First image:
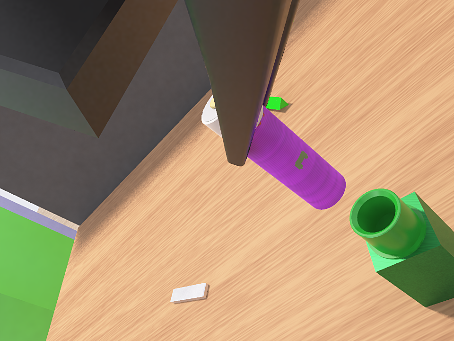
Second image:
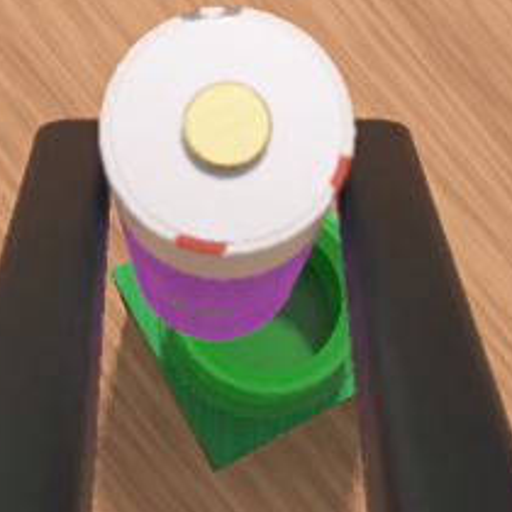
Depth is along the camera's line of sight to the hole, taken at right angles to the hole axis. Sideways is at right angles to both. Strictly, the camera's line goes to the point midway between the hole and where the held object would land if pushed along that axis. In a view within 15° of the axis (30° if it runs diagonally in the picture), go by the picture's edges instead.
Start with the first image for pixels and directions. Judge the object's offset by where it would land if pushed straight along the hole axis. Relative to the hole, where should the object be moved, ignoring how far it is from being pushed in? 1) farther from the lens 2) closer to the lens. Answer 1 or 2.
1
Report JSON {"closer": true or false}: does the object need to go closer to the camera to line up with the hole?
{"closer": false}
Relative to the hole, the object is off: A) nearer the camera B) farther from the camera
A
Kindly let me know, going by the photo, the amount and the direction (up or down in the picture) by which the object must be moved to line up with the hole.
Up, 6.1 mm
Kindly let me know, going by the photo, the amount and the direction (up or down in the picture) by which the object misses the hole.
Down, 6.1 mm
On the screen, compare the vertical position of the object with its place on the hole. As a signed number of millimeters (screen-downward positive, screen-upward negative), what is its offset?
+6.1 mm
